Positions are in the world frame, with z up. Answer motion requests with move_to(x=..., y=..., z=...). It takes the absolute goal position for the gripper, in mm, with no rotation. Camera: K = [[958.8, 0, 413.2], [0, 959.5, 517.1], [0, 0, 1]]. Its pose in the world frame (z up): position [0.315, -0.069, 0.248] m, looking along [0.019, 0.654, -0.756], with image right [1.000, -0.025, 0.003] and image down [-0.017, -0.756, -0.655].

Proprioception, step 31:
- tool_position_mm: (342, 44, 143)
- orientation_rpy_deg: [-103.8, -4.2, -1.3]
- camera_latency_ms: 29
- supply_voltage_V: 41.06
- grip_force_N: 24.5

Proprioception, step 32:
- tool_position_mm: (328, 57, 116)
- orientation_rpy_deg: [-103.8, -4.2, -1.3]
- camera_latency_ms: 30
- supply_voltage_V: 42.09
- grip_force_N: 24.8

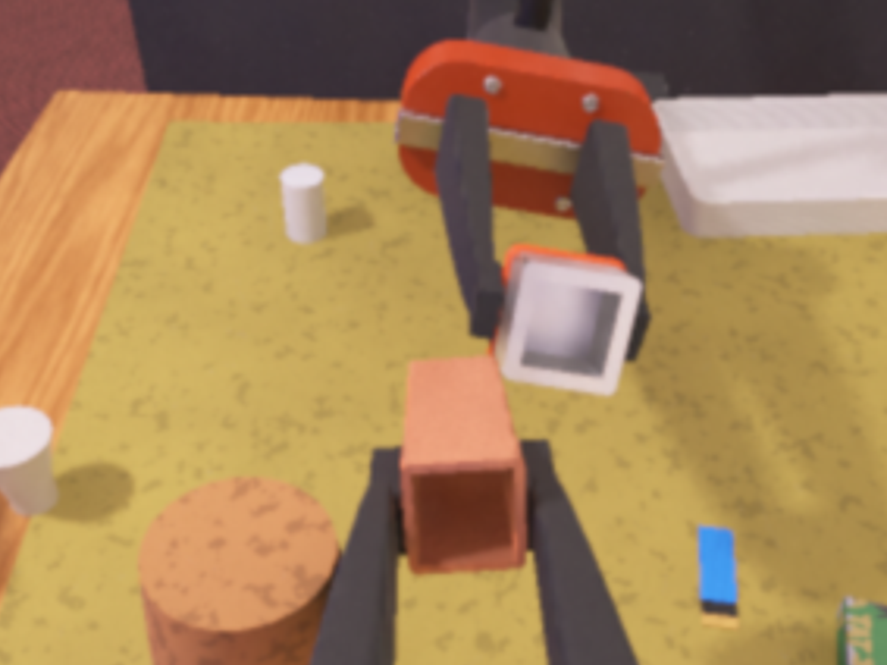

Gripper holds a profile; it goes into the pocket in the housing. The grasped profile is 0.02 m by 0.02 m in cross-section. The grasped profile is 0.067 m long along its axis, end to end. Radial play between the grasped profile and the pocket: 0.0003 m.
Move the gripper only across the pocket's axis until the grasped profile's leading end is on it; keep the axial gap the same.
move_to(x=356, y=63, z=128)
